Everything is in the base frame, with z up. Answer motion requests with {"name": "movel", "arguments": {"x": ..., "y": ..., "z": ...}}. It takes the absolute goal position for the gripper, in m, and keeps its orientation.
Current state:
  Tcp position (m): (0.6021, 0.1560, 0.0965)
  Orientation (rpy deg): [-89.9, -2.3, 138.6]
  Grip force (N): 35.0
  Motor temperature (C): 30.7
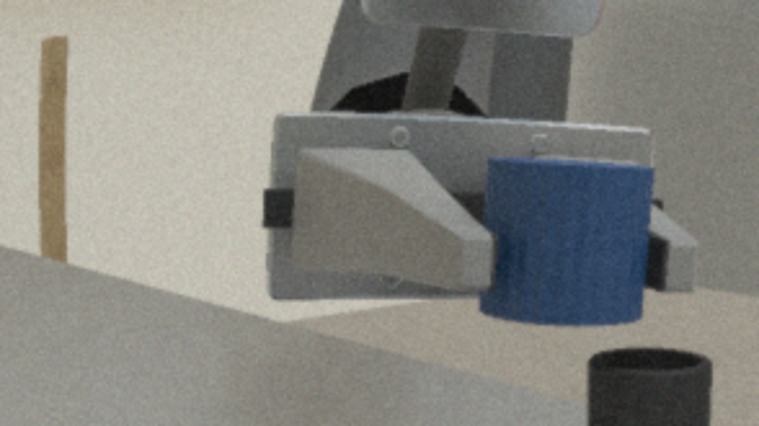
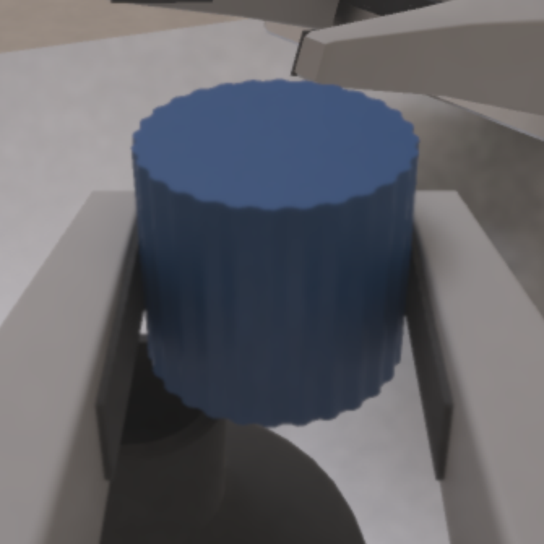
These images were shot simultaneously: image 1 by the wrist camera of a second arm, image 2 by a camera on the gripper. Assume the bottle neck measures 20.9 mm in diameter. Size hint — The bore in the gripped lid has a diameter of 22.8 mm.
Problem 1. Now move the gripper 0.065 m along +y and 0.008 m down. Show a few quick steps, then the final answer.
Now at (0.6021, 0.1560, 0.0965)
Move by (0.0000, 0.0650, -0.0080)
x: 0.6021 + 0.0000 = 0.6021
y: 0.1560 + 0.0650 = 0.2210
z: 0.0965 - 0.0080 = 0.0885
Final answer: {"name": "movel", "arguments": {"x": 0.6021, "y": 0.2210, "z": 0.0885}}
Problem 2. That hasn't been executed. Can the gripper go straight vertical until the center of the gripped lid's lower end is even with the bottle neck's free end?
{"name": "movel", "arguments": {"x": 0.6021, "y": 0.1560, "z": 0.0883}}
